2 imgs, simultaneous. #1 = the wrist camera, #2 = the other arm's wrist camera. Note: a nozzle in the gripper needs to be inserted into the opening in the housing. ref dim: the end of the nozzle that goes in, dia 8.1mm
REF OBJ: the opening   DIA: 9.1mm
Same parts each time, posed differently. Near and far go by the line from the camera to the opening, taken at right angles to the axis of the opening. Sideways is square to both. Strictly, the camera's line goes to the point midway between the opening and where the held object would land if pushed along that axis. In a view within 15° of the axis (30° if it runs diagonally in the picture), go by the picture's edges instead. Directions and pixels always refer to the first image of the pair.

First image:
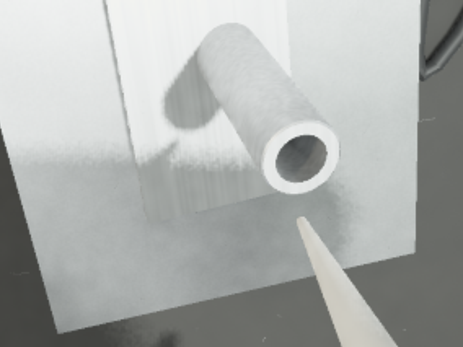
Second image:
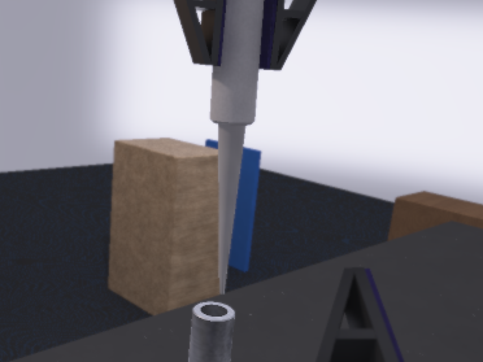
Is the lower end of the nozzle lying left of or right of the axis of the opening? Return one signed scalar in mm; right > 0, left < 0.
-1.1
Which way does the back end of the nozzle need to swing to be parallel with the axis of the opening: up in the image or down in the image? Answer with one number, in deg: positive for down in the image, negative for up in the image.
0

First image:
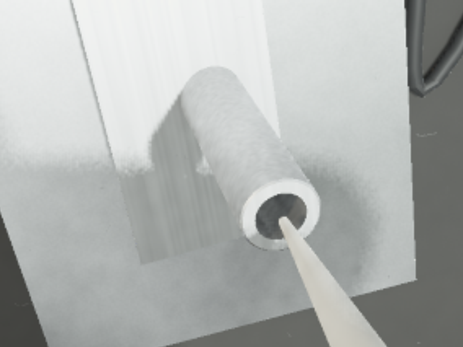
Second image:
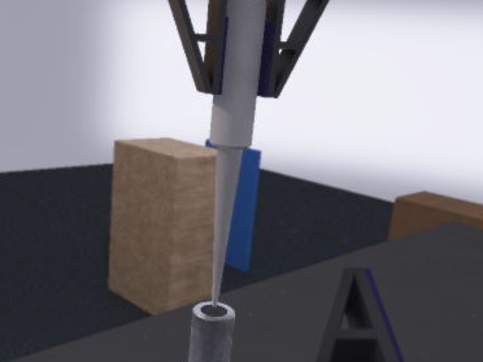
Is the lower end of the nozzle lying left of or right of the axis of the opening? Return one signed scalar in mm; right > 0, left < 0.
0.0
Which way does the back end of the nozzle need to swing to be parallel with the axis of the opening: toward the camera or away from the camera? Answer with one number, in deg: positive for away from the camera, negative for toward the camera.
0

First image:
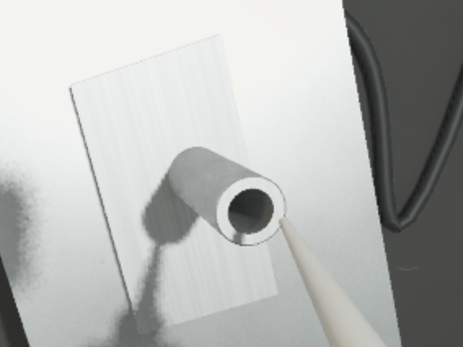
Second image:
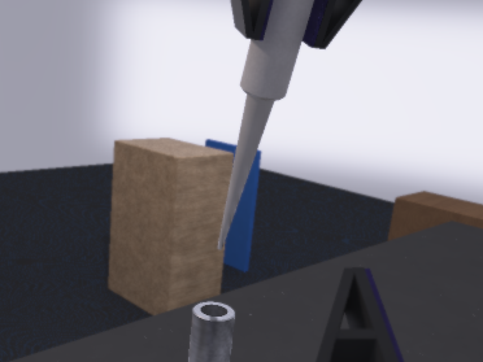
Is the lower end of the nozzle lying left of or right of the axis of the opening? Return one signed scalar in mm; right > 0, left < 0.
+0.5
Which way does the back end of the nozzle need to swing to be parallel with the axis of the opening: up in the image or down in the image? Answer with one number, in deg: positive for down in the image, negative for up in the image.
-17

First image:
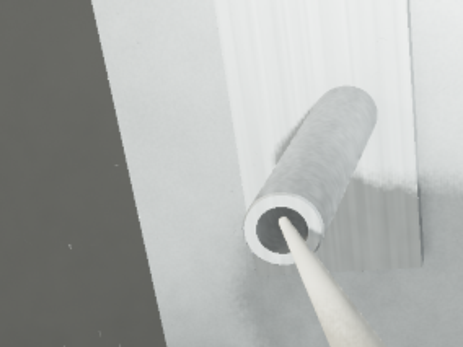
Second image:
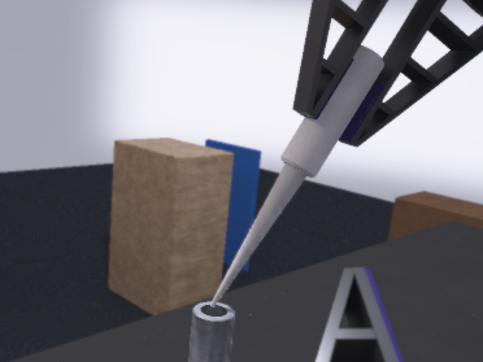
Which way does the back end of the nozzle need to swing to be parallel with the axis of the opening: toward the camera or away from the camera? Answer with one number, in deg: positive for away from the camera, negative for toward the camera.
+8

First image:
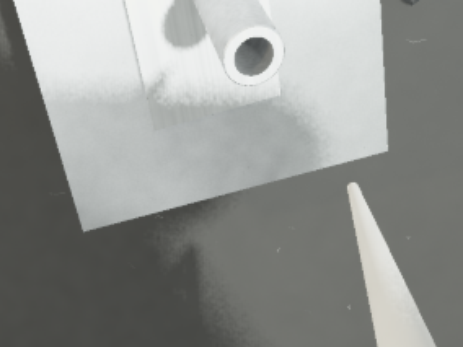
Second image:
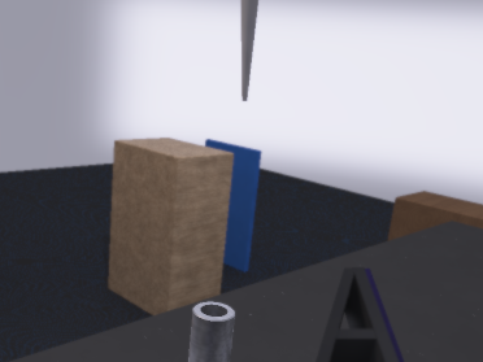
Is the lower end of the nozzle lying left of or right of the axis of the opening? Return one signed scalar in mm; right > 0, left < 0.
+4.0
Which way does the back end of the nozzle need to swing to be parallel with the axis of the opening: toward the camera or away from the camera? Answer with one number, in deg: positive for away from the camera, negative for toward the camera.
0

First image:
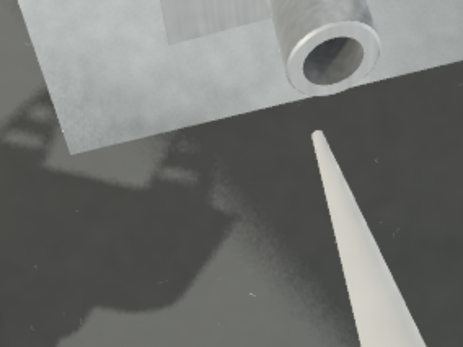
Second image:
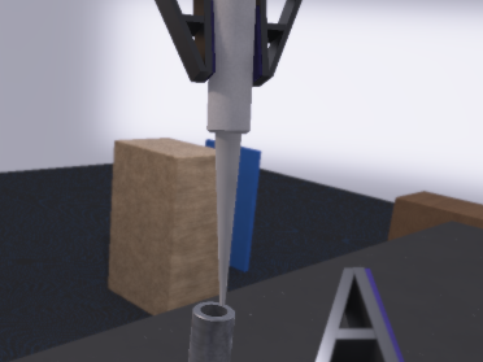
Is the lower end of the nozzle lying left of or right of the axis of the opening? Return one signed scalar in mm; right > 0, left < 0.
-5.1
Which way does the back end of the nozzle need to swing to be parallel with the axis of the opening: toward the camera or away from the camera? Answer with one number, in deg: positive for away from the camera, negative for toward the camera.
+7
